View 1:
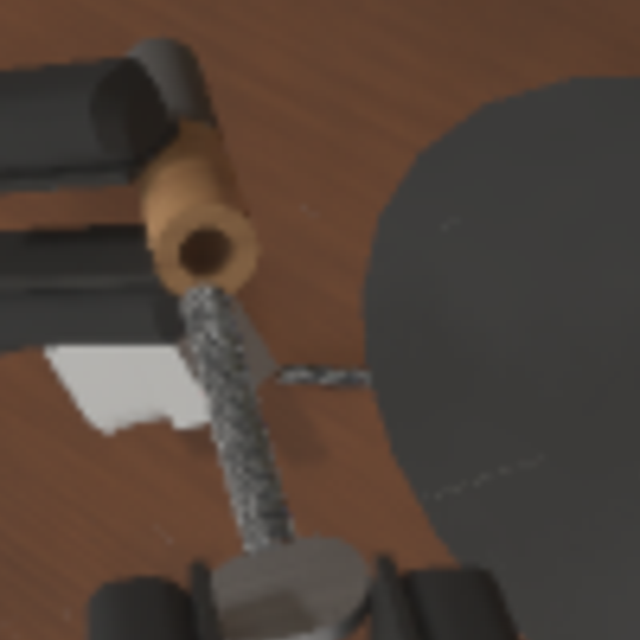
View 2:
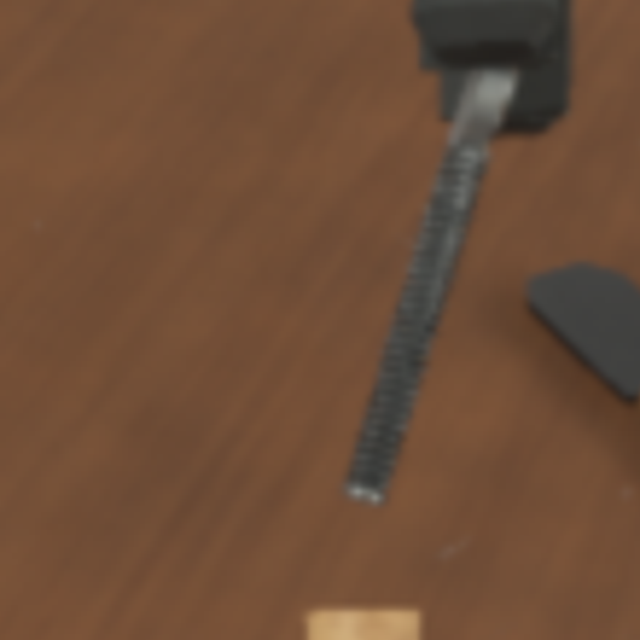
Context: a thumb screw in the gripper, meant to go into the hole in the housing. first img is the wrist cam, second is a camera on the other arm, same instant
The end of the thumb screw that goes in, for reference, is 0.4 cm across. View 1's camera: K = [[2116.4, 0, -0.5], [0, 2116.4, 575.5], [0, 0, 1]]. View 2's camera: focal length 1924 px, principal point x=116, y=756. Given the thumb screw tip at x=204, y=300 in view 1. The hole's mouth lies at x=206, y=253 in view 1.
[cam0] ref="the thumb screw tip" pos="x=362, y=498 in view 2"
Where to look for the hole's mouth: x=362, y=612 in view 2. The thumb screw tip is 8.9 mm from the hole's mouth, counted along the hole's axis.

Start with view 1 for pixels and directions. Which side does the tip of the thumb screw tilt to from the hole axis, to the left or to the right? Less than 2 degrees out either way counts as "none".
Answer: none
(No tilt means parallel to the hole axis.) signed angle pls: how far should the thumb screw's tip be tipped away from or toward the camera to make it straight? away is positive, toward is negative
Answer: +18°
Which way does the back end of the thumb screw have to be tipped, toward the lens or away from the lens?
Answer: Toward the lens
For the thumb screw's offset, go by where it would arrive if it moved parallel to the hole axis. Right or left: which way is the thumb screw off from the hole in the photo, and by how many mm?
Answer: Left, 1.2 mm
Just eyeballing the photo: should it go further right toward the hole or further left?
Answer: It should go further right.
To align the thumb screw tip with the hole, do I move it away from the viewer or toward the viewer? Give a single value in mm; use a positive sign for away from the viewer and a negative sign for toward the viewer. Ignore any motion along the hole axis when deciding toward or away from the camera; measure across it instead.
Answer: 0.0
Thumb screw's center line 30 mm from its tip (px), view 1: x=279, y=574
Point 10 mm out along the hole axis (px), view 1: x=219, y=301
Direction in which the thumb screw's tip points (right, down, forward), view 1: [-0.12, -0.75, 0.65]
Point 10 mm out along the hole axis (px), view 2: x=360, y=486
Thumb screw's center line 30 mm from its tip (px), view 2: x=474, y=132
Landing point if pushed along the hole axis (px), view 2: x=364, y=611
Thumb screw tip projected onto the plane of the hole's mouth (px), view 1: x=193, y=257
